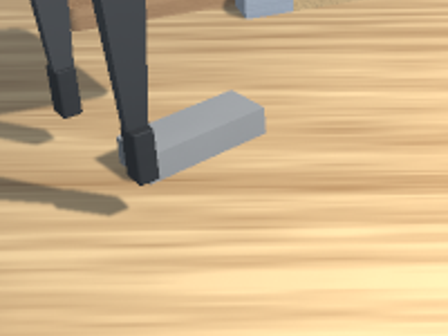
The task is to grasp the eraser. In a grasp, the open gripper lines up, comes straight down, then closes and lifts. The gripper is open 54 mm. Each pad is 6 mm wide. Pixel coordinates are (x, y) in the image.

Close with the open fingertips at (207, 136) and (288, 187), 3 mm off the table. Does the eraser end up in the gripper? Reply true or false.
false
